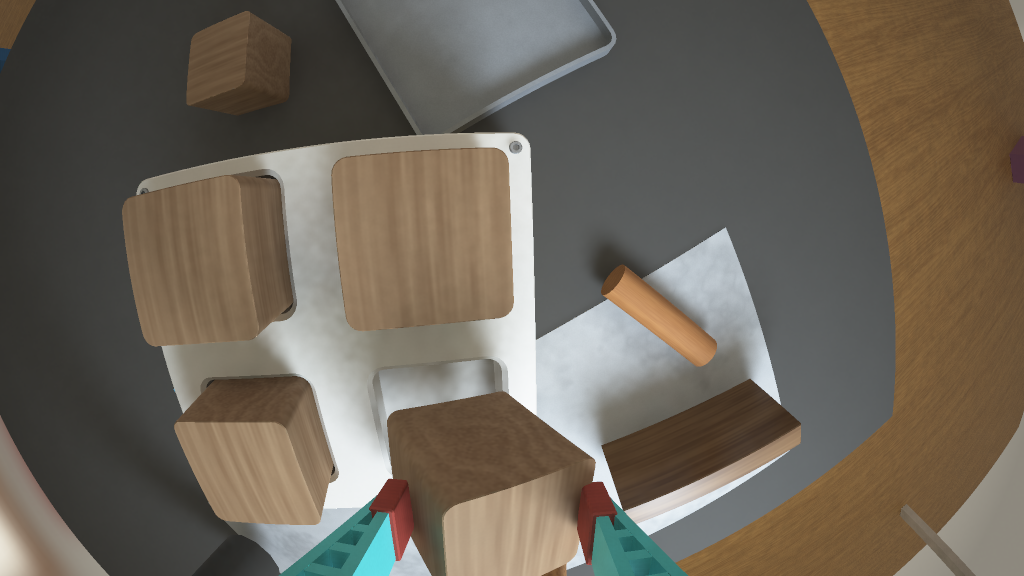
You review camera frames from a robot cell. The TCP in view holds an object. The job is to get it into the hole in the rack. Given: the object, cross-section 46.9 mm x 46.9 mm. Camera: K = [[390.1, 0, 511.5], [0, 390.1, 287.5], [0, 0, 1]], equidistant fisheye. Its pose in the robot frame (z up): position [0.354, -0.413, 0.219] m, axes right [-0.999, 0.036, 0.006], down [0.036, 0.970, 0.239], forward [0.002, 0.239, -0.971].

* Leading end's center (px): (452, 455)
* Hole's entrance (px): (443, 423)
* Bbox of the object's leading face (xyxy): [385, 388, 509, 514]
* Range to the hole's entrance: 15.6 cm
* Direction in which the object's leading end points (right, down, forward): [-0.52, -0.19, 0.84]
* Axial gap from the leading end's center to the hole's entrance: 13 mm
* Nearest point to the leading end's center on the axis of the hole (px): (445, 441)
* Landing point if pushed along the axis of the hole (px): (449, 436)
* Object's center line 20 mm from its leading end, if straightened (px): (458, 490)

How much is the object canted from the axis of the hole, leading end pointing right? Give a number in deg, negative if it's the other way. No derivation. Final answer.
-17.9

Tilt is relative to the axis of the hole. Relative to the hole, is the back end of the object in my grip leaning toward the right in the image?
Yes

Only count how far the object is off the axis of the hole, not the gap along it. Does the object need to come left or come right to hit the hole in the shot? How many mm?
Left, 2 mm

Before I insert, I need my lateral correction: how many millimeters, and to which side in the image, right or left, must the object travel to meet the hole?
2 mm, left

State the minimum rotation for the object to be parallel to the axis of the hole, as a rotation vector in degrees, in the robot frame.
[0, 18, 0]

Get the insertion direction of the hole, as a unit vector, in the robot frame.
[0.22, 0.00, -0.98]

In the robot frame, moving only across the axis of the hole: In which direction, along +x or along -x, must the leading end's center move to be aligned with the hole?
+x

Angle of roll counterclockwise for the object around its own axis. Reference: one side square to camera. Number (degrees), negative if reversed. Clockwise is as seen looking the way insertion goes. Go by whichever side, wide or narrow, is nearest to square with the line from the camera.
-28.5

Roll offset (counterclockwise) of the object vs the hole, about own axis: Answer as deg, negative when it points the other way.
-5.9

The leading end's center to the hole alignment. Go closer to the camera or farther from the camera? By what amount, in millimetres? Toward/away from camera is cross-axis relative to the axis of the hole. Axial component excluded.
7 mm closer
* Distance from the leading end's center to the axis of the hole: 7 mm
